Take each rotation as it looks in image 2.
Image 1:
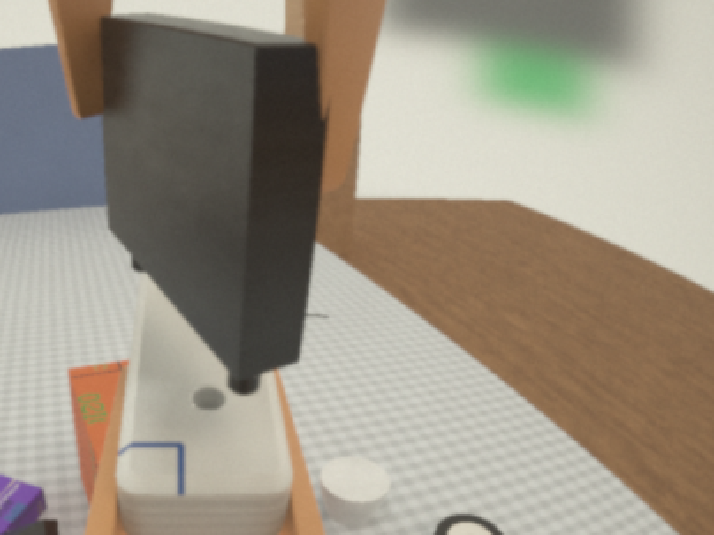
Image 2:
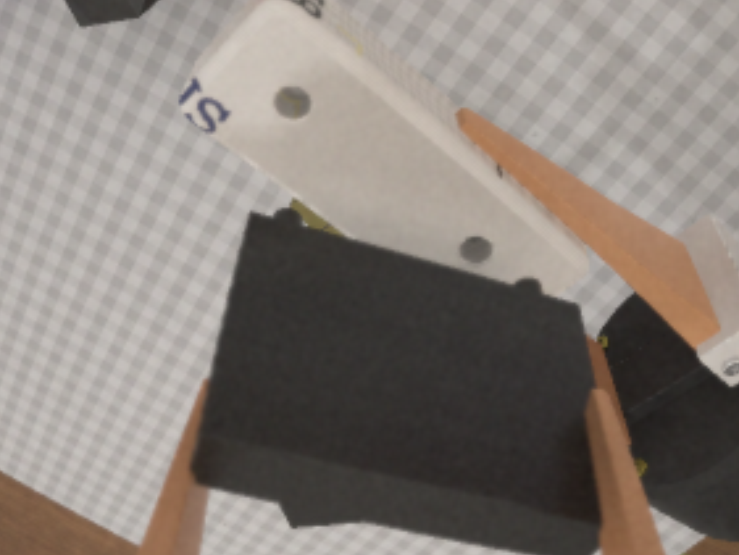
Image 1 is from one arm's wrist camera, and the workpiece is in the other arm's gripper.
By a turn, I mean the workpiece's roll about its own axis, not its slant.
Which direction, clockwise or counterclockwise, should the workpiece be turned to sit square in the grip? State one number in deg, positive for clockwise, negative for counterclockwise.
-17
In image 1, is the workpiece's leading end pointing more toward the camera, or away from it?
Away
